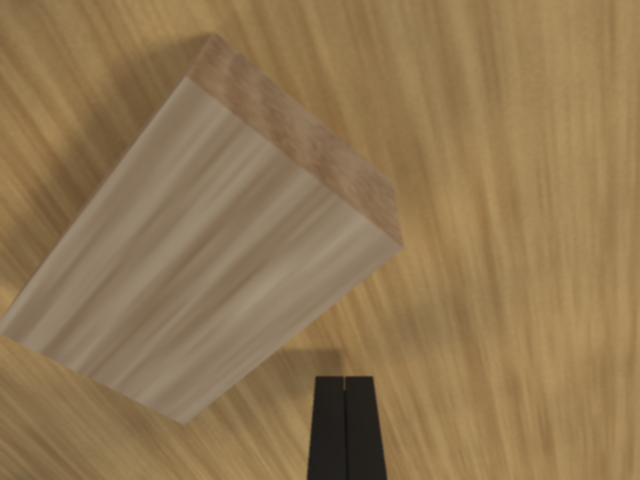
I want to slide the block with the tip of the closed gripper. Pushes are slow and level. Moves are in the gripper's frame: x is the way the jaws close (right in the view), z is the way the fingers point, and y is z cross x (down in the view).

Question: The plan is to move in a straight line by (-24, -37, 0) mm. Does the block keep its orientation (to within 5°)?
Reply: Yes

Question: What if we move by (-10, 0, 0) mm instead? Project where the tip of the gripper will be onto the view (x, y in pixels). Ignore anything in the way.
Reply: (305, 396)

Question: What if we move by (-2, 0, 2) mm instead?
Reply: (336, 389)

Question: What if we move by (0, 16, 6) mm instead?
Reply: (343, 416)

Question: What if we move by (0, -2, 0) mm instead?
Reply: (344, 390)
